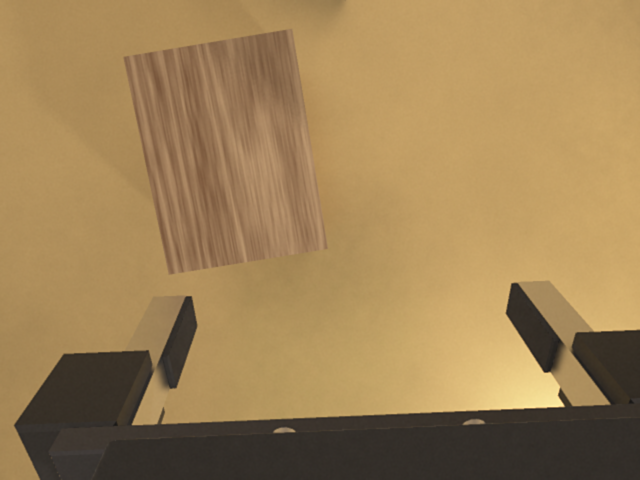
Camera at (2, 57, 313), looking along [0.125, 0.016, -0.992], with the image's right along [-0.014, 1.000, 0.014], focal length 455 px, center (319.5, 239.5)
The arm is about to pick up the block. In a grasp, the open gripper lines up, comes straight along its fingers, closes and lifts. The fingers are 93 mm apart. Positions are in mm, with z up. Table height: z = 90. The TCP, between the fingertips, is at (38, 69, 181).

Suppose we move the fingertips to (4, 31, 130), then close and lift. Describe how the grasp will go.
It's held firmly, and lifts cleanly.
